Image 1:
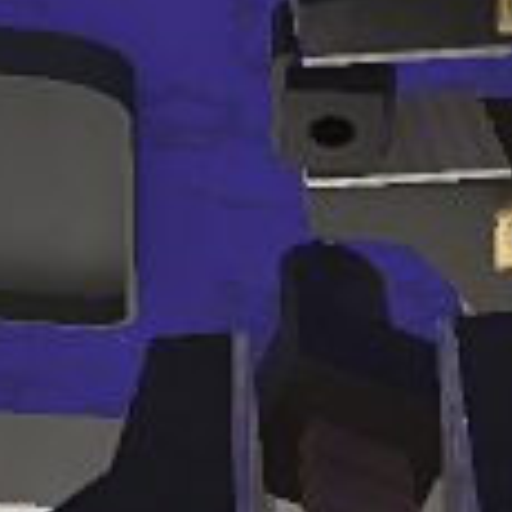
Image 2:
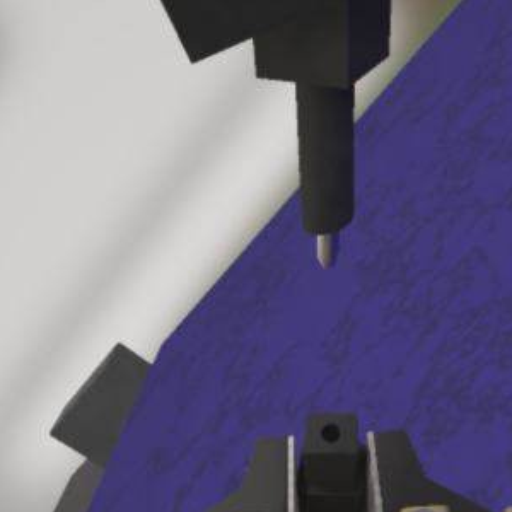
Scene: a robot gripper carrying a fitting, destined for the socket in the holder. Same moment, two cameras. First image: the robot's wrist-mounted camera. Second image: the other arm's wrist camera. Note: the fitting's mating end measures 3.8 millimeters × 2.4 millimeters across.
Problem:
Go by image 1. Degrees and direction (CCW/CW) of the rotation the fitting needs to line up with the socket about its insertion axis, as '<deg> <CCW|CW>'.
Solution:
20.5 CCW

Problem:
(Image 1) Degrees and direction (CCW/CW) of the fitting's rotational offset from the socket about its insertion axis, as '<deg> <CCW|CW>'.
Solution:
20.5 CW

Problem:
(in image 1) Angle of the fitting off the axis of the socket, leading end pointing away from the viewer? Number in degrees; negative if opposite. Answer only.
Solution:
1.1

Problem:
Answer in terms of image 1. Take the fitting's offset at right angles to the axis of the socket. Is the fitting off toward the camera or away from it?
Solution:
toward

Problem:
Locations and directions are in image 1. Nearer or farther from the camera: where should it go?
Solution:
farther

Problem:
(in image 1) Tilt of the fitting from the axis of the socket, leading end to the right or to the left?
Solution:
Left

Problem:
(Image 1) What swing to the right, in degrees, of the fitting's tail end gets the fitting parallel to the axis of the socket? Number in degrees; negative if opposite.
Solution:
-2.0
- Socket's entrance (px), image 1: (332,132)
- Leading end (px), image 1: (327,247)
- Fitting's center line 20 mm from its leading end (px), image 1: (342,363)
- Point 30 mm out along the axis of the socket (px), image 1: (339,269)
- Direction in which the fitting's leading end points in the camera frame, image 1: [-0.04, -0.40, 0.91]
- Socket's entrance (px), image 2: (331,432)
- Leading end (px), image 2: (328,263)
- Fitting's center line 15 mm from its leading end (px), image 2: (326,142)
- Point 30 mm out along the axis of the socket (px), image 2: (322,247)
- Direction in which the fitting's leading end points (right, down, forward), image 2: [0.02, 0.74, 0.68]
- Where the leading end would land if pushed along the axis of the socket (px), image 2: (335,428)
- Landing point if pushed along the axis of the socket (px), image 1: (322,125)
